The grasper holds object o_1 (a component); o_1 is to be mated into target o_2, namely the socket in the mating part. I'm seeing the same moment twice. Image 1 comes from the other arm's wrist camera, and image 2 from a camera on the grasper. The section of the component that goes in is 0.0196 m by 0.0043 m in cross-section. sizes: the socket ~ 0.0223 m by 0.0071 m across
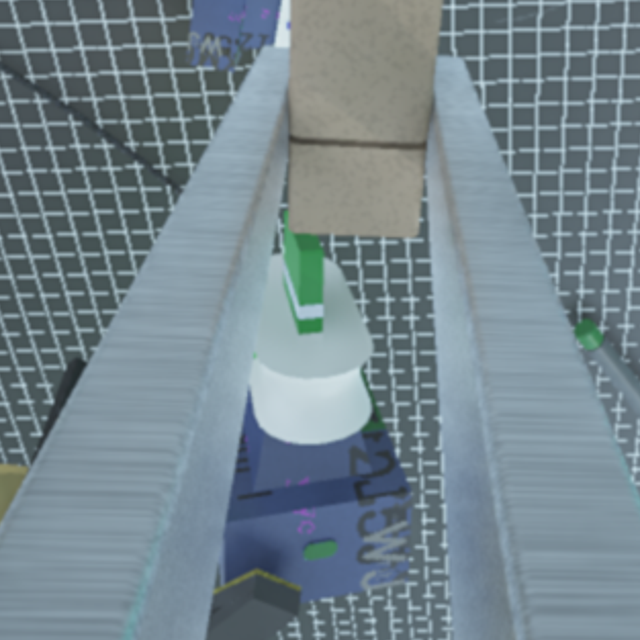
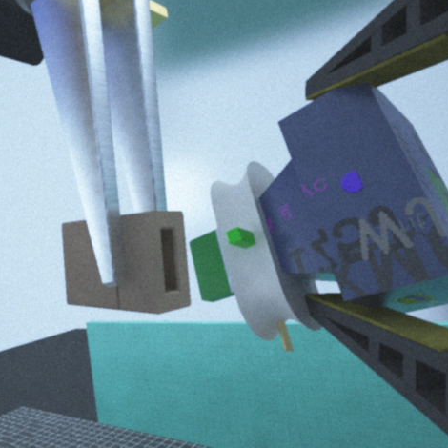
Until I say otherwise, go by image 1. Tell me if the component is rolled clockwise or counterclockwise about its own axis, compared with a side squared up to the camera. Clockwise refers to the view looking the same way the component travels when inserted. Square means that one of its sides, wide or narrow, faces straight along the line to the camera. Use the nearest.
clockwise

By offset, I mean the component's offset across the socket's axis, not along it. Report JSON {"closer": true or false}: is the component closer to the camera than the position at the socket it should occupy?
{"closer": false}

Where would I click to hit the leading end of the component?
(302, 229)

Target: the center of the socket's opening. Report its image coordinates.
(357, 165)

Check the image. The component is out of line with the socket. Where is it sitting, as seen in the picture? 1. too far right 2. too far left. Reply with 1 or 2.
2

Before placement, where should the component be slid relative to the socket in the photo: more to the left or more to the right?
It should be slid more to the right.

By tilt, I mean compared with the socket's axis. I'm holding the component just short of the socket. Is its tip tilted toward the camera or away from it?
Away from the camera.

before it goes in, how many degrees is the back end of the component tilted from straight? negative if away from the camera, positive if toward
+18.2°

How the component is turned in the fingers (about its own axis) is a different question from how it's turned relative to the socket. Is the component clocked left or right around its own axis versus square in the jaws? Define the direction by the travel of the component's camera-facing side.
right

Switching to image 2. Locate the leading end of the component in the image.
(199, 271)

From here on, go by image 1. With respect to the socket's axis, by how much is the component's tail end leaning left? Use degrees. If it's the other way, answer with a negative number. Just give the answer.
-1.0

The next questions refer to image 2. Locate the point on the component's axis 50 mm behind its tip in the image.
(375, 203)

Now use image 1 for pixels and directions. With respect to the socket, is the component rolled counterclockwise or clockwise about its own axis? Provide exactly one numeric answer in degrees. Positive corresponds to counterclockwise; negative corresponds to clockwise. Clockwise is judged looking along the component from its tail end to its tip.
-13.6

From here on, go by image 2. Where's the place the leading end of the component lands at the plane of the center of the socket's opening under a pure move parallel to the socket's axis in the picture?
(154, 271)

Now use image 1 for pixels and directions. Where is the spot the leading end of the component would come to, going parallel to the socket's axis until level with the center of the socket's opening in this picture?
(304, 151)

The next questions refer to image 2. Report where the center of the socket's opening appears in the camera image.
(170, 260)

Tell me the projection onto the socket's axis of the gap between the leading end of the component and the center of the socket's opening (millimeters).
17.8 mm

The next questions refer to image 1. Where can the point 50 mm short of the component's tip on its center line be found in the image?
(300, 465)

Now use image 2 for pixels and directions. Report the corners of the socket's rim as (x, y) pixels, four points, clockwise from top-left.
(161, 229), (173, 228), (179, 290), (166, 293)

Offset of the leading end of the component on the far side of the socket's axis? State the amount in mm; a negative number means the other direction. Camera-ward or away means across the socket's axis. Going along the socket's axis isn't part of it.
-9.0

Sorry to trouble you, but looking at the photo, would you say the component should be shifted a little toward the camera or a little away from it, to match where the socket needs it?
away
